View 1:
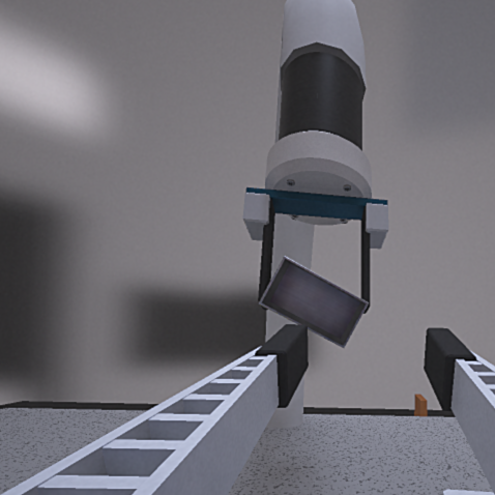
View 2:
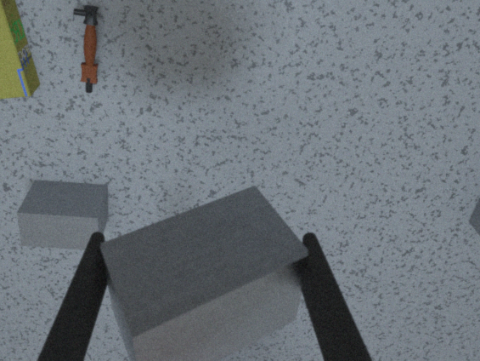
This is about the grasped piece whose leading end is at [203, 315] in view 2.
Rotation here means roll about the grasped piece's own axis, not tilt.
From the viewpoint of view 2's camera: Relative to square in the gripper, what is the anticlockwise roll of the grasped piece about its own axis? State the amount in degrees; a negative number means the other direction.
26.4

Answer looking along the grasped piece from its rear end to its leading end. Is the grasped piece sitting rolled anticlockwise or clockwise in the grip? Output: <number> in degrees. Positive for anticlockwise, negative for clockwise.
26.4

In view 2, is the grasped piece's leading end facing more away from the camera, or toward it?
Away

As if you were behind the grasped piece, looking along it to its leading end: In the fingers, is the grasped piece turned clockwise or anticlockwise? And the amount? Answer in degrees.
Anticlockwise, 26.4°
